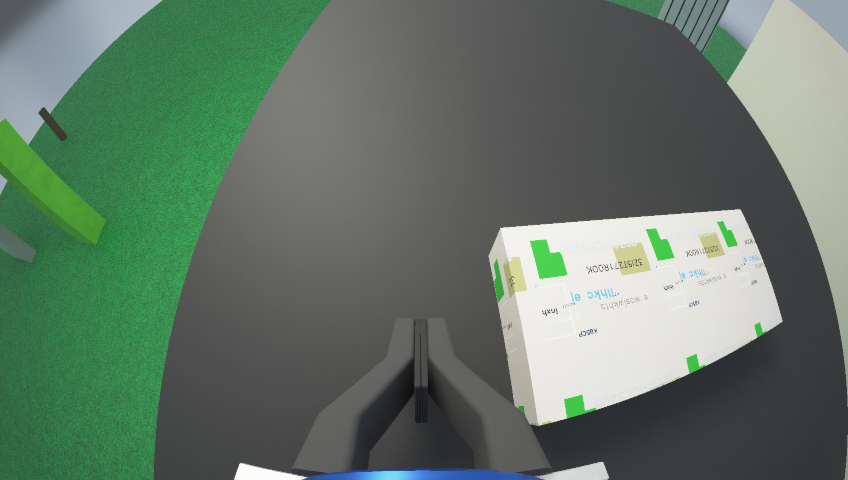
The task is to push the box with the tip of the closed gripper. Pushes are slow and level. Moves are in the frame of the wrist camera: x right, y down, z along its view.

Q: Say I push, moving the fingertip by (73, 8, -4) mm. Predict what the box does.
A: It slides, and turns counterclockwise by about 15° (seen from above).
